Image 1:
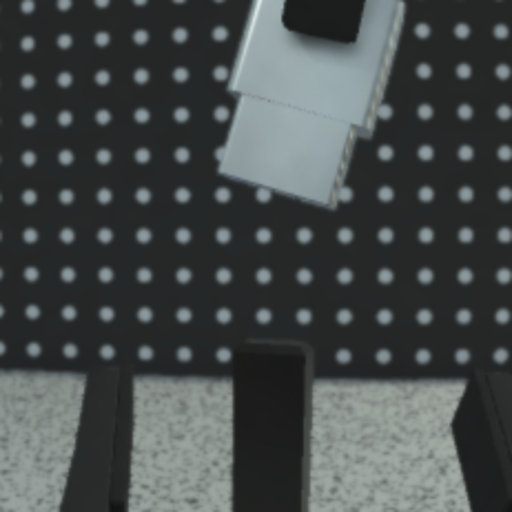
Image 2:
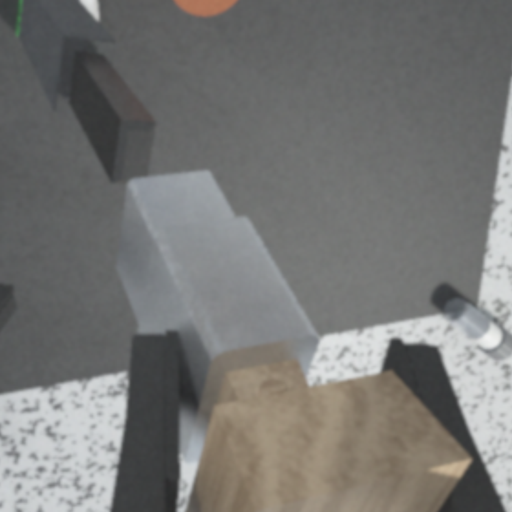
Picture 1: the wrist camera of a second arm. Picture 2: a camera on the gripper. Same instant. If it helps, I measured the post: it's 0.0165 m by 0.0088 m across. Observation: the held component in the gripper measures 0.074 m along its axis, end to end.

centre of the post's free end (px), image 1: [273, 341]
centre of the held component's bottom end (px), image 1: [277, 192]
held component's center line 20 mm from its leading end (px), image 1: [303, 104]
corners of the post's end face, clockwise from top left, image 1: [242, 342], [249, 338], [304, 341], [299, 345]
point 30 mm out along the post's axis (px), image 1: [273, 207]
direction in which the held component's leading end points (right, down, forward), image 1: [-0.29, 0.96, 0.06]
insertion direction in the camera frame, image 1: [0.01, 1.00, 0.07]
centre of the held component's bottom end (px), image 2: [161, 221]
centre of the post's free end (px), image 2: [135, 155]
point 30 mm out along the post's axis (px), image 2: [169, 207]
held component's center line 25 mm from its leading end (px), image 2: [205, 311]
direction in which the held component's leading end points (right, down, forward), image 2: [-0.28, -0.64, 0.71]
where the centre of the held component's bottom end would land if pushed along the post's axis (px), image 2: [125, 161]
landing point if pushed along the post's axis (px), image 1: [278, 344]
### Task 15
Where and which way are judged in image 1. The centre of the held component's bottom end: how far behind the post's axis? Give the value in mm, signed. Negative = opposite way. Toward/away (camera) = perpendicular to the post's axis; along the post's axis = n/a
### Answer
-2.6
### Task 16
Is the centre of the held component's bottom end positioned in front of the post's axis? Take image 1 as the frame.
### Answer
yes
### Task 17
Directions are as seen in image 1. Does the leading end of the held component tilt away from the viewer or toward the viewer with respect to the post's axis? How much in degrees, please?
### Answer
3 degrees toward
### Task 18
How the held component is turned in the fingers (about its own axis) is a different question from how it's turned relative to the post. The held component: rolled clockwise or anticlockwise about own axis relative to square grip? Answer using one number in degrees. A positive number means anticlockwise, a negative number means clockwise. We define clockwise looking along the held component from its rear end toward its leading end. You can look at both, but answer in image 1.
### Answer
-5
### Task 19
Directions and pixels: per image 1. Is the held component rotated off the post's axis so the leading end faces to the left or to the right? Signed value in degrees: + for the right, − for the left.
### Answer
-17
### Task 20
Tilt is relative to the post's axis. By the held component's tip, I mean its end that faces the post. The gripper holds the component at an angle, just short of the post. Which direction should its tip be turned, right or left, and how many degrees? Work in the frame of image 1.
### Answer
Right, 17 degrees
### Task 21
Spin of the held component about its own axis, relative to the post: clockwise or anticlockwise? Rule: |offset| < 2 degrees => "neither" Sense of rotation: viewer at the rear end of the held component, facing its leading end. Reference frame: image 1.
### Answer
anticlockwise
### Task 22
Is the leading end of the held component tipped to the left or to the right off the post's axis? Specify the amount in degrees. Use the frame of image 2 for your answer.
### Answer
4 degrees left
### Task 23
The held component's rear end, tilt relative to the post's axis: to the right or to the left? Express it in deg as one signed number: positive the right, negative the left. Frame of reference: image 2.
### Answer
4
